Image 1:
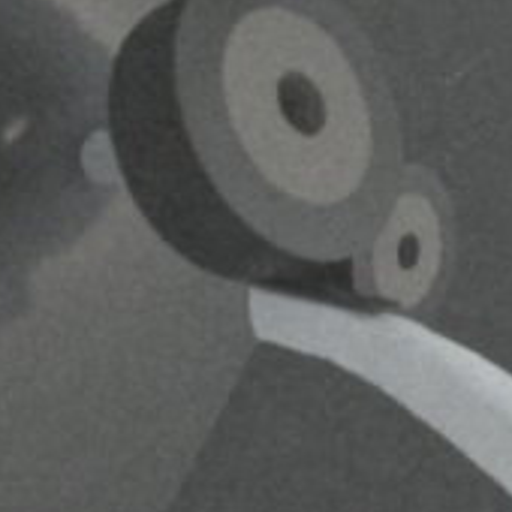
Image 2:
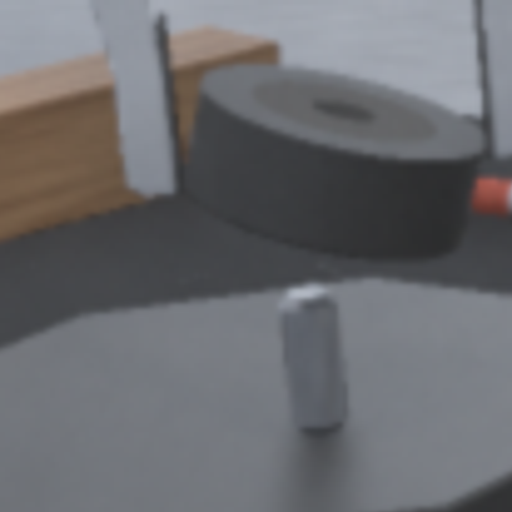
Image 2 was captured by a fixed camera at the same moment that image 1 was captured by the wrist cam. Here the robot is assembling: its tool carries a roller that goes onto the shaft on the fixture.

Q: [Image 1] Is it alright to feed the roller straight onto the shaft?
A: Not yet. Swing the roller's back end 18° down in the image, pivoting on its leading end. Move the roller 4 mm down in the image. Then slide it straight on.
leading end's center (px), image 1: [227, 137]
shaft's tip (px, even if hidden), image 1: [174, 160]
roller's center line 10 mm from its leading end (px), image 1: [271, 117]
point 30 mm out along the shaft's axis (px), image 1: [308, 165]
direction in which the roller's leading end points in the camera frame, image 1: [-0.71, 0.31, 0.64]
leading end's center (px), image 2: [322, 212]
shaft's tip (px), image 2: [307, 292]
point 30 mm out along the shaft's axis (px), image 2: [287, 104]
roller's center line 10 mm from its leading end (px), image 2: [335, 150]
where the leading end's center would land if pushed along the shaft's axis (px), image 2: [330, 290]
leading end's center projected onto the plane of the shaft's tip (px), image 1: [176, 137]
